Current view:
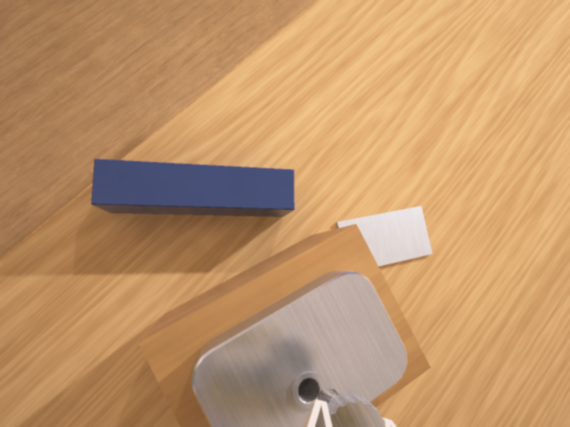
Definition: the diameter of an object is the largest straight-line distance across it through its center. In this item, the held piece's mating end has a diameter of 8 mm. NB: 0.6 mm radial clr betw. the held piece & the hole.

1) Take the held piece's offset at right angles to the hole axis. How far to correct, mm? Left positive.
3 mm
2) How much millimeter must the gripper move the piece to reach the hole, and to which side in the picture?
3 mm to the left
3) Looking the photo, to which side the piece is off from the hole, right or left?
Right
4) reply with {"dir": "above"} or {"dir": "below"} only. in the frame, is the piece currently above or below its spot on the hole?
{"dir": "above"}
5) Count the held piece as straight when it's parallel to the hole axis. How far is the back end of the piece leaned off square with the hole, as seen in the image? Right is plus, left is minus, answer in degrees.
-2.4°
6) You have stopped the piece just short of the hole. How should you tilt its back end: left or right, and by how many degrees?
Right, 2.4°
